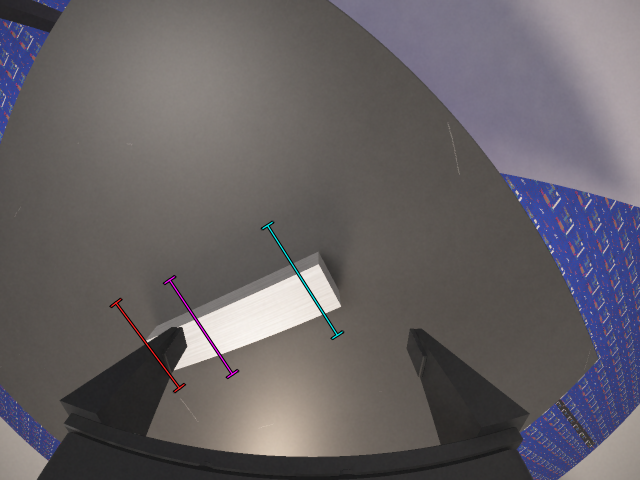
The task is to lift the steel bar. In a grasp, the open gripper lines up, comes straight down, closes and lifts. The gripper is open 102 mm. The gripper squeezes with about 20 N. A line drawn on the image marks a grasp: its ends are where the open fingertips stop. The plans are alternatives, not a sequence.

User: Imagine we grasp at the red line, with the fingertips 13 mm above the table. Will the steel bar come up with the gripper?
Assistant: No

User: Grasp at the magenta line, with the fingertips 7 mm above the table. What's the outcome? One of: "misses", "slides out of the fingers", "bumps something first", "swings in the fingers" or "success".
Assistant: swings in the fingers
